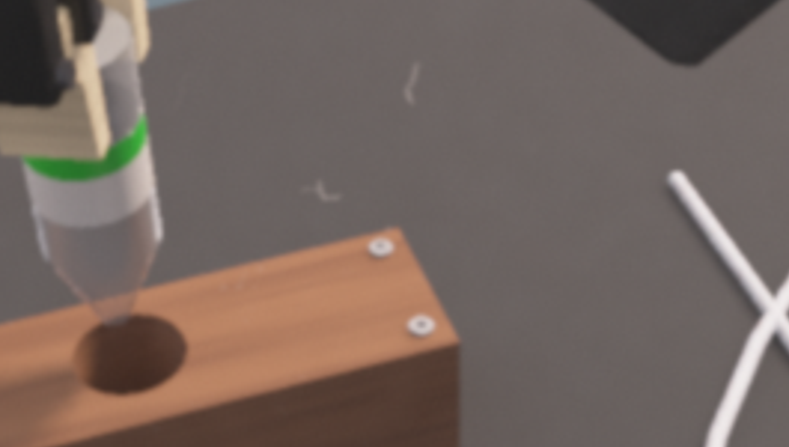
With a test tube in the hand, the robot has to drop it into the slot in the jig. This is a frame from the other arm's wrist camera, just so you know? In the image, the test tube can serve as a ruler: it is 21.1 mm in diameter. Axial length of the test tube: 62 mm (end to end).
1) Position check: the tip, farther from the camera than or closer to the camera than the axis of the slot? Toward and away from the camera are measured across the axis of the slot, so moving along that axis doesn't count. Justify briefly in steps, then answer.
Tip at [115, 315], slot at [129, 353]
Gap along the axis ≈ 9.0 mm
Pushed straight in, it lands at [122, 350]
Its miss has a component of 4.9 px farther from the camera
Scale that way ≈ 3.67 px/mm
Offset = 4.9 / 3.67 = 1.3 mm
Answer: Farther

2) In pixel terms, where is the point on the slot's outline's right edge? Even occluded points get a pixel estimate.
[186, 342]

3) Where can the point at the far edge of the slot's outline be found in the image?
[122, 315]

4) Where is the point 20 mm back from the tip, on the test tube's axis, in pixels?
[100, 233]

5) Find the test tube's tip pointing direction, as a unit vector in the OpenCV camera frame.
[0.07, 0.76, 0.65]

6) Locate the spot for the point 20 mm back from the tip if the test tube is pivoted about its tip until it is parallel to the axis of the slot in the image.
[99, 232]
